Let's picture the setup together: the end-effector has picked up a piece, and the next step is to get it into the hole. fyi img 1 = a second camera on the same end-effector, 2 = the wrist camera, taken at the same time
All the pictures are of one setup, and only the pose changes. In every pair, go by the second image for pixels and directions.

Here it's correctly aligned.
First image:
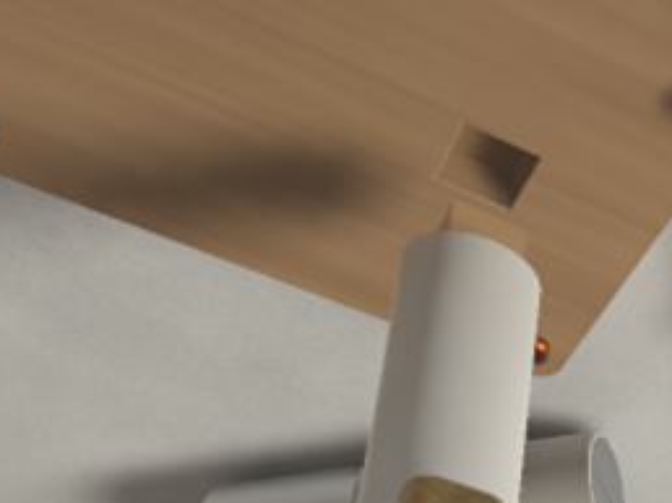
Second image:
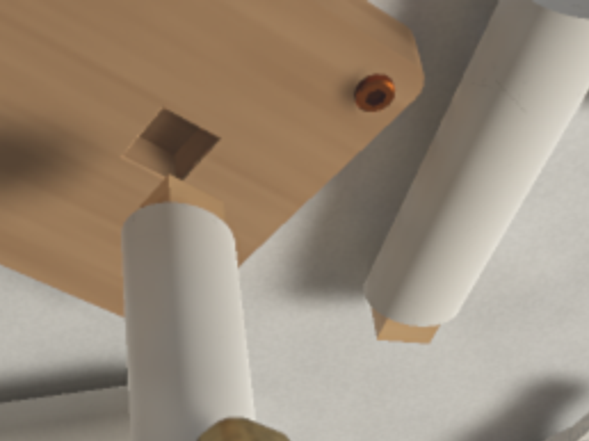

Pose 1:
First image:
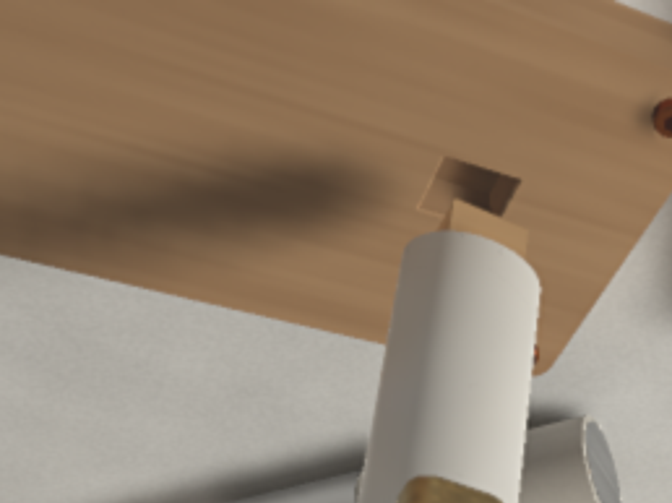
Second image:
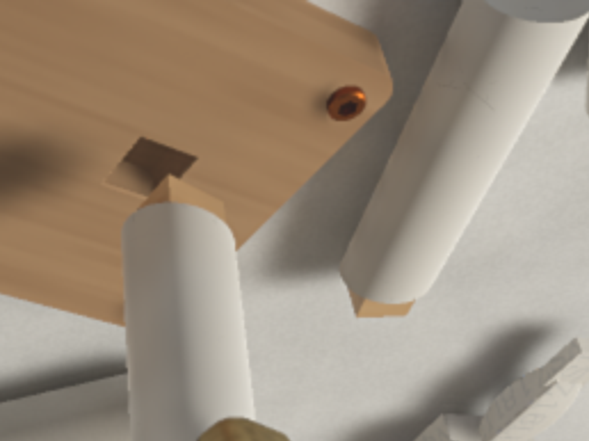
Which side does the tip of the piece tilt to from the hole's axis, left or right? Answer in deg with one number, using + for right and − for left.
5
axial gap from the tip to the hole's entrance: 10.6 mm

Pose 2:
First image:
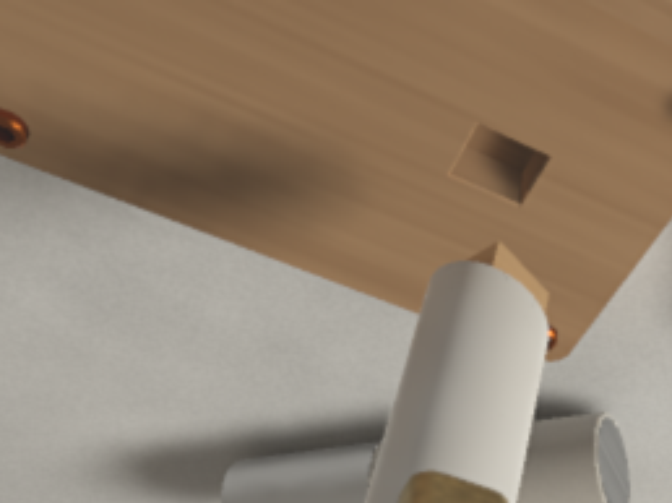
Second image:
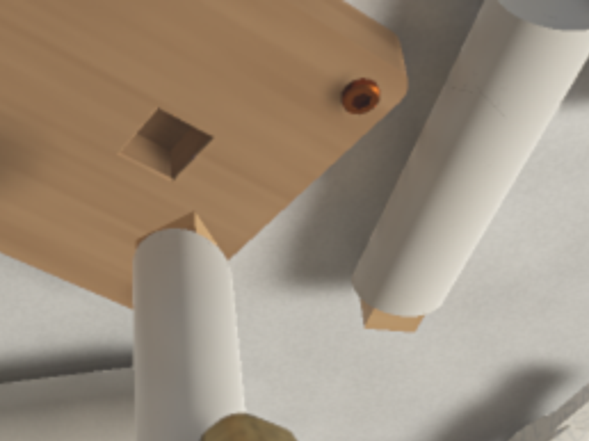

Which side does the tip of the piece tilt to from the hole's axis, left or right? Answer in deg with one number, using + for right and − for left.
0
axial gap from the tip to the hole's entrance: 18.3 mm
